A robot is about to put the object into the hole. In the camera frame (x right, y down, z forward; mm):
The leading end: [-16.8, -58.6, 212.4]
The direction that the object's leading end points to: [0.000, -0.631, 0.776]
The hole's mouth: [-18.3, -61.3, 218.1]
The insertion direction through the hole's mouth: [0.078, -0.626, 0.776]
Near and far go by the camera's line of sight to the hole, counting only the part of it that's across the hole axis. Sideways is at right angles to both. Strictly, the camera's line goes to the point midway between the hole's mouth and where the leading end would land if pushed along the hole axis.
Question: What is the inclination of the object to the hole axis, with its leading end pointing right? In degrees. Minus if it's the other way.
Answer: -4.3
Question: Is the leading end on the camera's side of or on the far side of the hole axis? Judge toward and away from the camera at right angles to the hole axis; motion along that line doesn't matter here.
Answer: Camera's side
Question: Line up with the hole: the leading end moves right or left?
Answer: Left
